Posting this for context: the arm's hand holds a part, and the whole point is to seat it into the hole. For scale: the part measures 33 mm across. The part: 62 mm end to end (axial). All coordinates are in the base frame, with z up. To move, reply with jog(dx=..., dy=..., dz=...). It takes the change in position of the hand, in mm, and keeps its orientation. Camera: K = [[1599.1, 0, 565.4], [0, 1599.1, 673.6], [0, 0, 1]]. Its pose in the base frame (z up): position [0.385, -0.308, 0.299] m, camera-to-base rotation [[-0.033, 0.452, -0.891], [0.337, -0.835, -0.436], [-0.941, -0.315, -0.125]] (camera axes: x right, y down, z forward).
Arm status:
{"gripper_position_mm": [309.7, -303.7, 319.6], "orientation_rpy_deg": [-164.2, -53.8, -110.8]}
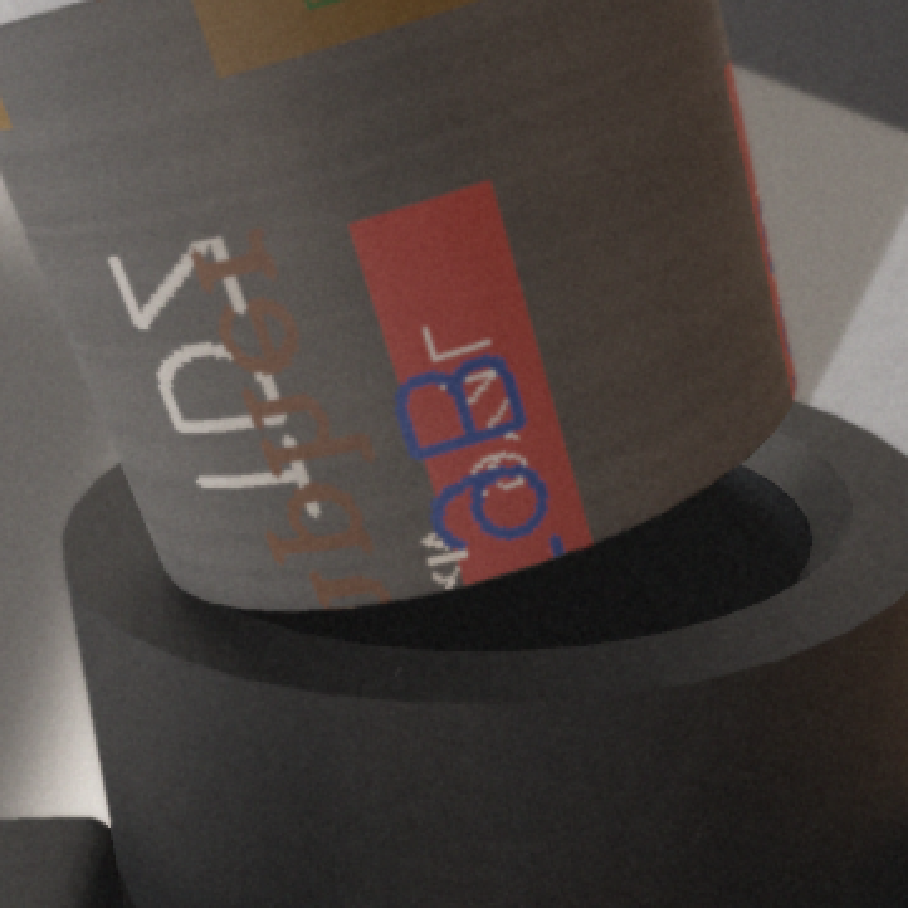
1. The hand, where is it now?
[309.7, -303.7, 319.6]
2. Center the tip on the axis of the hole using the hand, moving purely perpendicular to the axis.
jog(dx=-4.8, dy=0.4, dz=-0.9)
